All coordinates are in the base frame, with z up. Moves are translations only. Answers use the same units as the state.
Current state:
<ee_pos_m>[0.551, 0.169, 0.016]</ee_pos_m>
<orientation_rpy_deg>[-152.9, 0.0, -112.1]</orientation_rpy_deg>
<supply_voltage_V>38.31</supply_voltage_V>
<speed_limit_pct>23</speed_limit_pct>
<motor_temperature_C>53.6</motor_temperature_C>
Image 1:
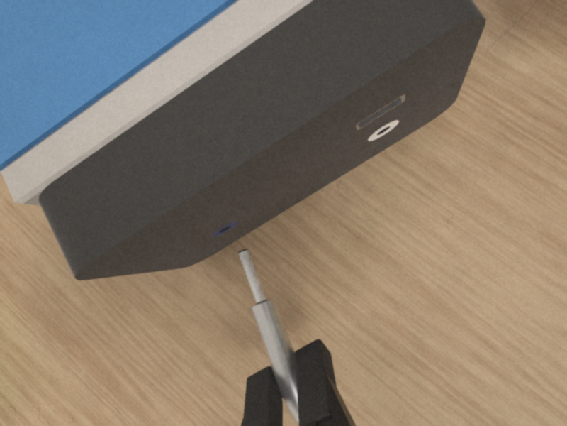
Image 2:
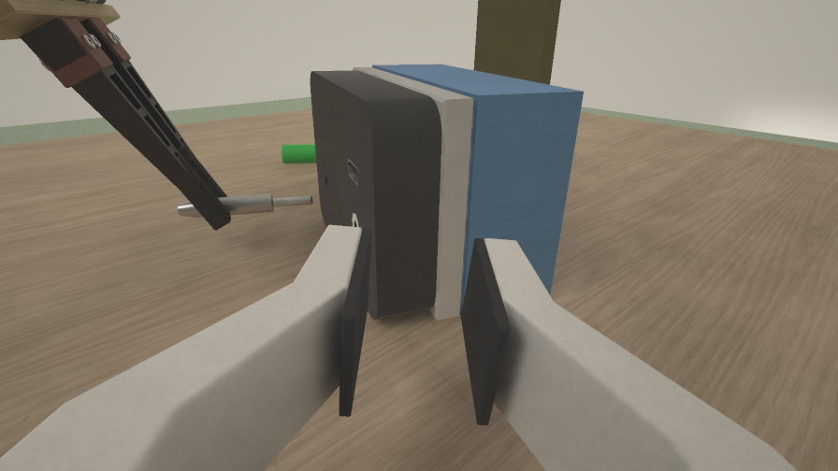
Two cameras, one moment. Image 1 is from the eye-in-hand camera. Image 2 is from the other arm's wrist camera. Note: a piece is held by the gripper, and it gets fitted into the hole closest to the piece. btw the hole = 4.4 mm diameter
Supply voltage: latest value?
38.31 V
